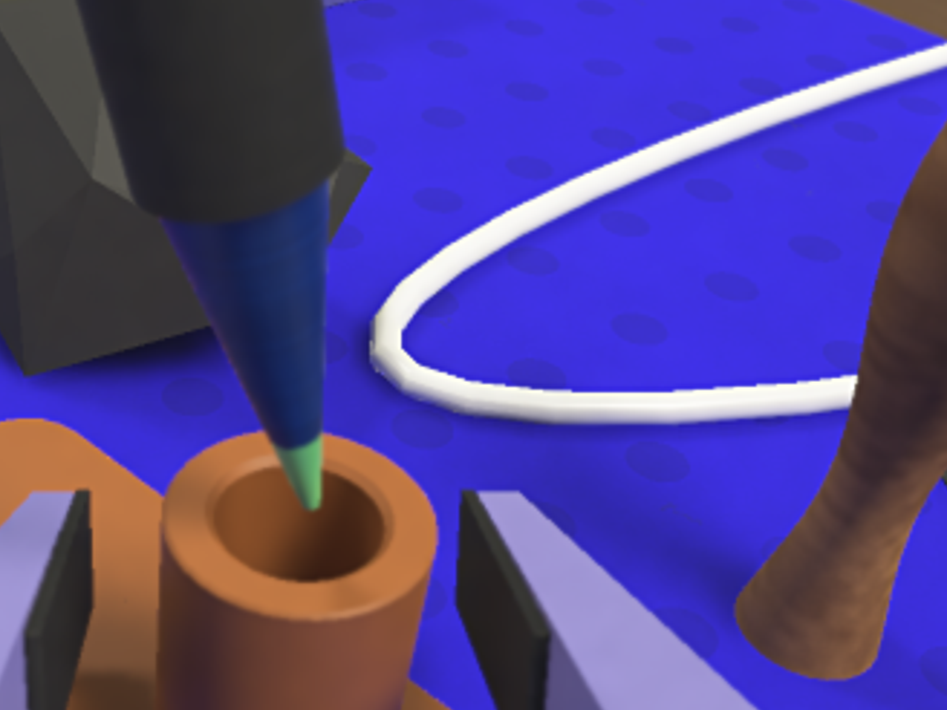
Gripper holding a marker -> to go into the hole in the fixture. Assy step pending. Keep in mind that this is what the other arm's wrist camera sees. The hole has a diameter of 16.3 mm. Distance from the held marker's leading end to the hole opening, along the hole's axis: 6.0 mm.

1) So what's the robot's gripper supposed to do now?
Tilt the marker's upper end 14° right and 2° farther from the camera, pivoting on its leading end. Move the marker 0.0008 m left and 0.0050 m farther from the camera. Then slide it straight in.
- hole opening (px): (300, 514)
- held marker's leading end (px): (310, 503)
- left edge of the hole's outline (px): (214, 503)
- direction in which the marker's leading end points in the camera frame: [0.19, 0.73, 0.66]
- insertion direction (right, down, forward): [-0.06, 0.75, 0.66]
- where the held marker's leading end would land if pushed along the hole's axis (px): (304, 552)
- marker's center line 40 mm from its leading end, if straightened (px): (367, 75)
